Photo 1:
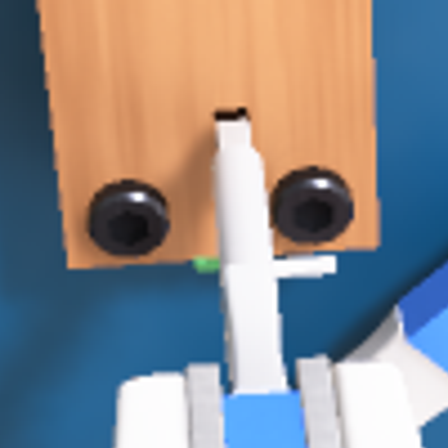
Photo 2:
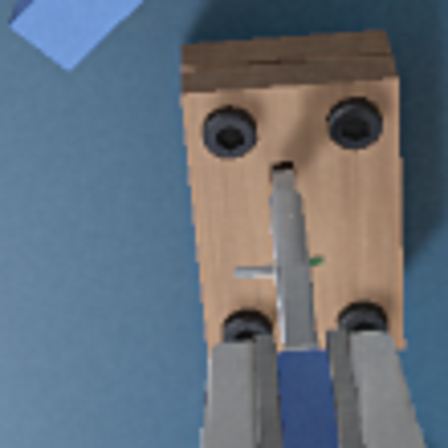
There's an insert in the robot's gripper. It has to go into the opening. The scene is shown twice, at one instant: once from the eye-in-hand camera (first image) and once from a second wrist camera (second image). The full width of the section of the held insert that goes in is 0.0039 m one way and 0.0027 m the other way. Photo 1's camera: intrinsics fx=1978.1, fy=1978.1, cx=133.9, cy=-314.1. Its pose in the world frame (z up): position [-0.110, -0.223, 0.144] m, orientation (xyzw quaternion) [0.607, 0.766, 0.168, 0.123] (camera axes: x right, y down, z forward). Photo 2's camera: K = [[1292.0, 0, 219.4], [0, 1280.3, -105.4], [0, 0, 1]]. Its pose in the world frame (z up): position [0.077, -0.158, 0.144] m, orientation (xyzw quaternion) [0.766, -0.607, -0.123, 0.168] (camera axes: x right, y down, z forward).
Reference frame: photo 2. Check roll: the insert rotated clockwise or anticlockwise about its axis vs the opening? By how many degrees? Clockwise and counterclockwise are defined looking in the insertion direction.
0°
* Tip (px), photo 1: (233, 139)
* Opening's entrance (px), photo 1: (232, 129)
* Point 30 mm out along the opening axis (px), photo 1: (259, 401)
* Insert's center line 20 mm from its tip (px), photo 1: (250, 309)
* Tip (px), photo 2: (283, 182)
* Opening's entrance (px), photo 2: (283, 175)
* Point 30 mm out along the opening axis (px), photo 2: (300, 350)
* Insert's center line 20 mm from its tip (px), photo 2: (295, 294)
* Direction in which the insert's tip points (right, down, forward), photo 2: [-0.02, -0.41, 0.91]
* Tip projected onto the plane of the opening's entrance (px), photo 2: (283, 176)
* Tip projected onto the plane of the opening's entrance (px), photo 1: (232, 129)
